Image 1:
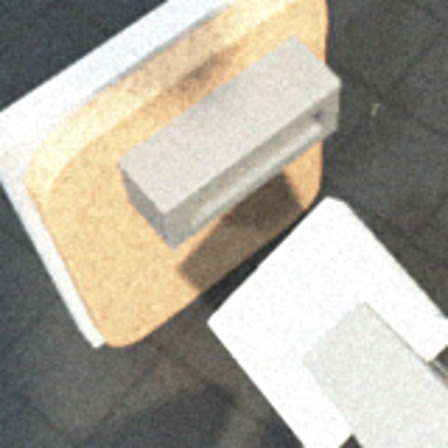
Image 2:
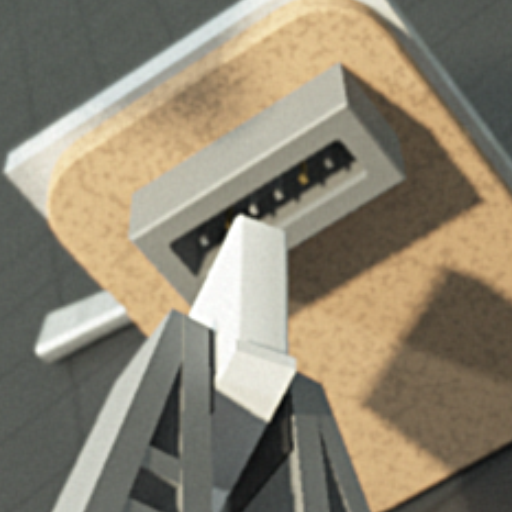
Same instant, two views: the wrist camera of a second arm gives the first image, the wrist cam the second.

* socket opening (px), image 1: [256, 168]
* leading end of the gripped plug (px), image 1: [274, 261]
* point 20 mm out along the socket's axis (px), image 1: [337, 253]
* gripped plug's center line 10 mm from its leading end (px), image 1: [314, 308]
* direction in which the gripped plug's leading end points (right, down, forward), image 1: [-0.62, -0.73, 0.30]
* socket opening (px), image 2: [266, 210]
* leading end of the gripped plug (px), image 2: [222, 306]
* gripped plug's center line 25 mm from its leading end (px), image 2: [216, 439]
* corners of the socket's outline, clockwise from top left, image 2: [166, 244], [338, 136], [369, 174], [197, 280]
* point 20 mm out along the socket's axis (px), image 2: [271, 295]
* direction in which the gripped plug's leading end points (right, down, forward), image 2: [0.00, -0.45, 0.89]
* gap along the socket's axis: 14.4 mm
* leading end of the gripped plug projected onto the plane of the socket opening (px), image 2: [221, 244]
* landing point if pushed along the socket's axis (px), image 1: [217, 199]
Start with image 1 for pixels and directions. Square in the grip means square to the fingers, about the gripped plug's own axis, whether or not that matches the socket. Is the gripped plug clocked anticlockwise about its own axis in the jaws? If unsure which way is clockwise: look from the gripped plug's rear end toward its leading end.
yes
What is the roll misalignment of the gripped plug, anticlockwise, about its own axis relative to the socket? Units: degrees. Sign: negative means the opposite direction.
32
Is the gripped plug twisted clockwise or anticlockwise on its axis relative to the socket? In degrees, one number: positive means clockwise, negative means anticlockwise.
-32
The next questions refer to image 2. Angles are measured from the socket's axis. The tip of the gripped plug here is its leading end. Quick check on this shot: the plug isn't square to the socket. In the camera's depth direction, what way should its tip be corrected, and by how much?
Away from the camera, 2°
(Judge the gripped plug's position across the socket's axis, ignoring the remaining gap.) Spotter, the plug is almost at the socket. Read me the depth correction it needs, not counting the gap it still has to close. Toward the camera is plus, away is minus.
+5.3 mm
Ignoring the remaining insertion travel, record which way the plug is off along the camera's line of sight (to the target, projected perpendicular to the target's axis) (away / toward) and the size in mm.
Away, 5.3 mm
